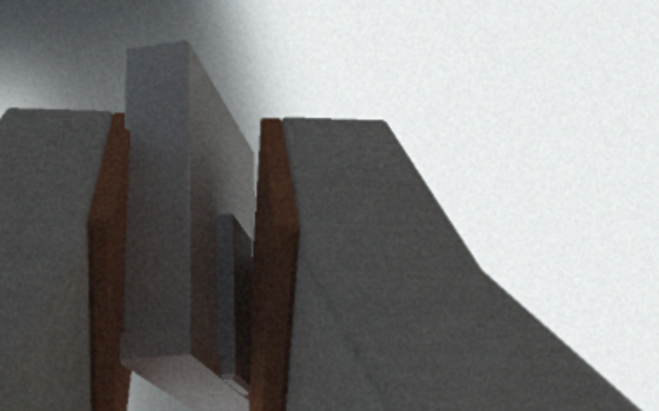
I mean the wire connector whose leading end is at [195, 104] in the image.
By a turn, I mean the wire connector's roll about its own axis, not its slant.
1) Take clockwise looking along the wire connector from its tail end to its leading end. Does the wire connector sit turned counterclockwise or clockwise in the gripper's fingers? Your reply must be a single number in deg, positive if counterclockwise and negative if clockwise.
+16.4

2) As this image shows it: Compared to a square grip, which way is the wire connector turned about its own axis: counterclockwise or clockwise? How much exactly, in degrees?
Counterclockwise, 16.4 degrees

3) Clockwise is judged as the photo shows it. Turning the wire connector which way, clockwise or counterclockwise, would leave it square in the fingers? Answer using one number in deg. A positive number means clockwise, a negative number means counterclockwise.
+16.4

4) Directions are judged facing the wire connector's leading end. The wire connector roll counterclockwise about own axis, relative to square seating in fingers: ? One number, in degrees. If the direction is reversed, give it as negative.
-16.4
